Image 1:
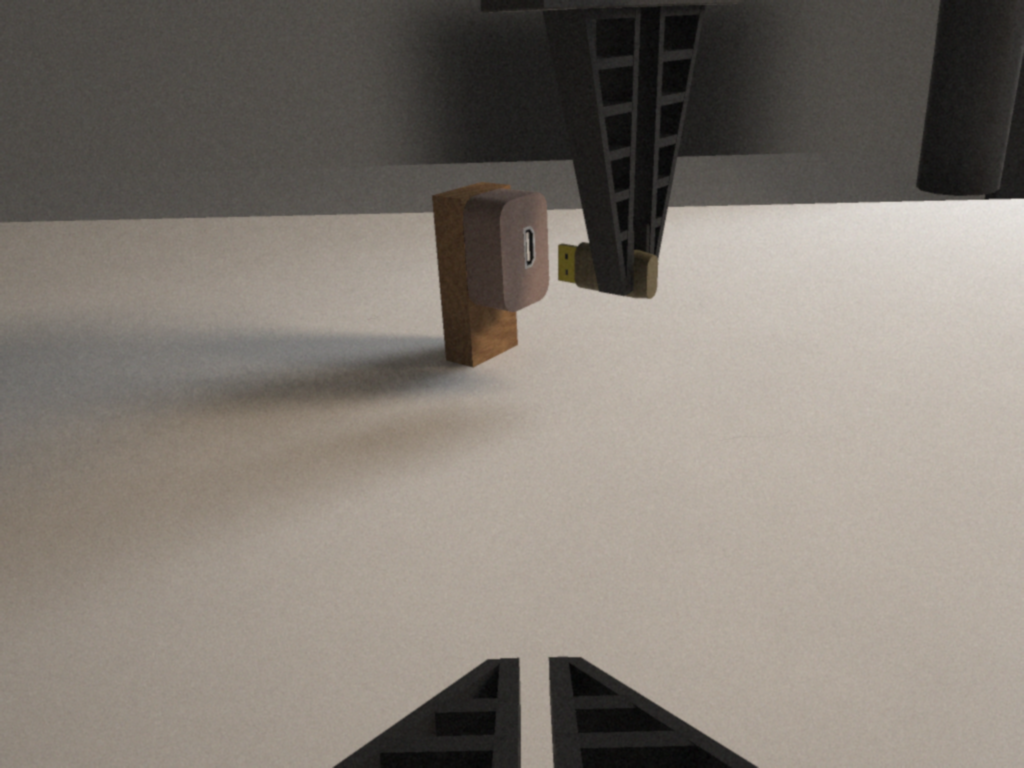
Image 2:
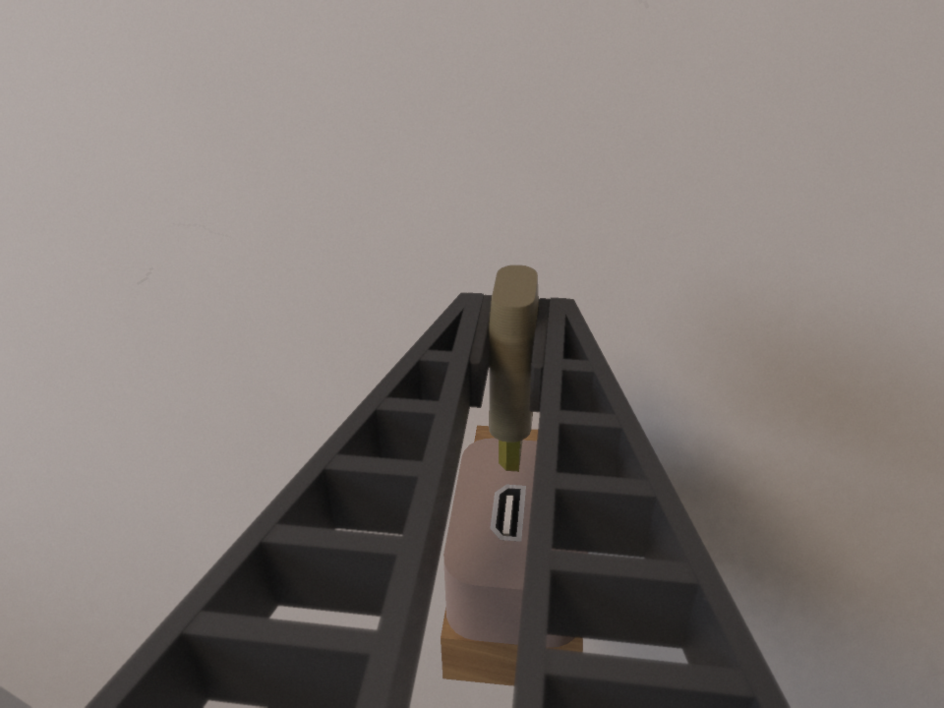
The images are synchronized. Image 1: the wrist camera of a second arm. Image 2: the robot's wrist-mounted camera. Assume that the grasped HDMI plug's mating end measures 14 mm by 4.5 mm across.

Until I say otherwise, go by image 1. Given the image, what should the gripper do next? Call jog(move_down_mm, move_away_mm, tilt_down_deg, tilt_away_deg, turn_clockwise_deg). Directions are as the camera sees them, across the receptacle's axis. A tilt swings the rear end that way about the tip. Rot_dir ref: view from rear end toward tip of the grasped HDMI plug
jog(-3.7, -1.1, -1, 0, -1)
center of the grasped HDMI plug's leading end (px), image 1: (560, 261)
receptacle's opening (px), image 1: (529, 246)
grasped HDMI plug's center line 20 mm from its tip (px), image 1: (605, 269)
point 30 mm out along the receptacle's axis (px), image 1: (593, 256)
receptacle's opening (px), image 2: (508, 511)
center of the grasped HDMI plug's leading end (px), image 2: (511, 449)
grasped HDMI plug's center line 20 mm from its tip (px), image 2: (513, 373)
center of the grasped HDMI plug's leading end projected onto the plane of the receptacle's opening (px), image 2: (509, 498)
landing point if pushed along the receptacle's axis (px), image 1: (529, 256)
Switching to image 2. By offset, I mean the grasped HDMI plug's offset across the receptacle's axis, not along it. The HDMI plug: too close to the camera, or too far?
Too far
